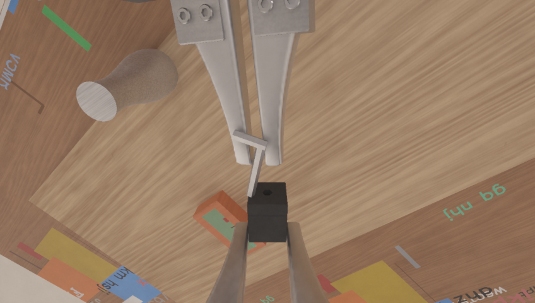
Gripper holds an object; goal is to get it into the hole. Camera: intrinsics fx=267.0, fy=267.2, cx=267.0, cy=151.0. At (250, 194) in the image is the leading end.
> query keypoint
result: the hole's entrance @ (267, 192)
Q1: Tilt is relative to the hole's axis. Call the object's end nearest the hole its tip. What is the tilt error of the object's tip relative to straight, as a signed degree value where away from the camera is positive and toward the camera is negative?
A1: +16°

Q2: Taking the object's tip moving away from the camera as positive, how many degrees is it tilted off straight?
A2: 16°

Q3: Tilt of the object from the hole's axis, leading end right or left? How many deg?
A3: Left, 9°

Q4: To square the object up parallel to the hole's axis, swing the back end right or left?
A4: Left

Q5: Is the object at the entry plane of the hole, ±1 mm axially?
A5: Yes

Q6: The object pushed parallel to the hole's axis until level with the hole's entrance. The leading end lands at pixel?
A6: (250, 195)

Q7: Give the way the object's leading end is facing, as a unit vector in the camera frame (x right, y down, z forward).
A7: [-0.18, 0.70, 0.69]

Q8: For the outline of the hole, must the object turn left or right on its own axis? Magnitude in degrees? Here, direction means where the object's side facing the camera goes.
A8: Unclear from this view: somewhere between 10° left and 34° right. I'd look again from closer, or from another side.

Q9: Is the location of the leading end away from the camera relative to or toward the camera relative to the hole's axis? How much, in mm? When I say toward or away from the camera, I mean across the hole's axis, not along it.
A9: Toward, 1.7 mm

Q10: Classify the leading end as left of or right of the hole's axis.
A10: Left

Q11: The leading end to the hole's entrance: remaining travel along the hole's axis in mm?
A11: 0.7 mm

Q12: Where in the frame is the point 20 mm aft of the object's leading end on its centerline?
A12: (256, 164)
